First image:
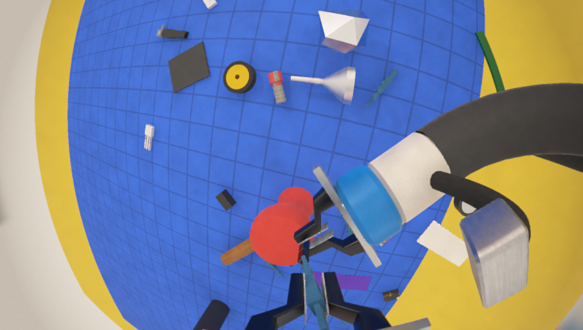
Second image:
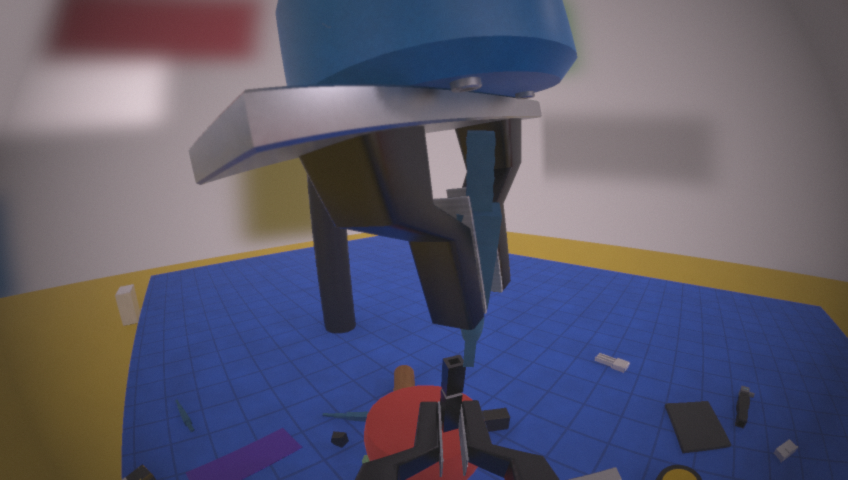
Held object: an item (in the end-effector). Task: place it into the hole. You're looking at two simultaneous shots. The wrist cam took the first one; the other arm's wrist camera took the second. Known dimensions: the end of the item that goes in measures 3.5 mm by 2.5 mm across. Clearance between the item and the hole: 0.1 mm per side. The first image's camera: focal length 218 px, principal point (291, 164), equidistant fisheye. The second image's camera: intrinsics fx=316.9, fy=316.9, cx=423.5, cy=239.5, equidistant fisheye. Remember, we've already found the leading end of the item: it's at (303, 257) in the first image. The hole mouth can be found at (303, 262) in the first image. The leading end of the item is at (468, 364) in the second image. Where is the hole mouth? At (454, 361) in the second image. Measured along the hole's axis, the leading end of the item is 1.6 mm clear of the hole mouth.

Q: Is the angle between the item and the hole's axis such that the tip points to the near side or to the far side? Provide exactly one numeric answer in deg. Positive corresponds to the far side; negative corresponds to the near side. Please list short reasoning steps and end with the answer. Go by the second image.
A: If it were straight, the item would be seen about 48° from end-on
It's seen about 38° from end-on
Its rear end leans 48 - 38 = 10° to the near side, so its tip points to the far side
=> +10
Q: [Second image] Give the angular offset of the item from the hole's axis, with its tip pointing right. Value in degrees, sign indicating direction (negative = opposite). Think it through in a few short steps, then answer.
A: Tip at (468, 364)
50 mm back along its center line: (478, 228)
If it were straight, that would be at (481, 215)
The difference has a component of 3.9 px left
At about 4.05 px/mm, that's 3.9 / 4.05 = 1.0 mm
Its rear end leans asin(1.0 / 50) = 1° that way, so its tip points right
=> +1
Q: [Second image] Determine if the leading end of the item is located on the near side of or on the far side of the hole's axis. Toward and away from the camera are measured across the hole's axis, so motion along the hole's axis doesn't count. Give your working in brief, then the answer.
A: The second image: tip at (468, 364), hole at (454, 361)
The first image: tip at (303, 257), hole at (303, 262)
Let g be the gap along the axis, d the offset away from the second image's camera, and s the offset to the right in the second image
s ≈ 4.8 mm
In the second image it looks -0.7 mm out along the axis: 0.75 g + 0.66 d - 0.02 s = -0.7
In the first image it looks 0.1 mm across the axis (right is positive): -0.88 d - 0.47 s = 0.1
Solving: g = 1.6 mm, d = -2.7 mm
=> Near side
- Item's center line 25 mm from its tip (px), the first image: (309, 276)
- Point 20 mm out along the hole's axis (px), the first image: (301, 278)
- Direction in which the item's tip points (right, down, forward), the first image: [-0.08, -0.08, 0.99]
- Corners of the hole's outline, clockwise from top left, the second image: (447, 360), (458, 357), (461, 362), (450, 365)
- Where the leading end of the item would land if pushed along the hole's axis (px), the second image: (468, 367)
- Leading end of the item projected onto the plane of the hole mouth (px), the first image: (303, 256)
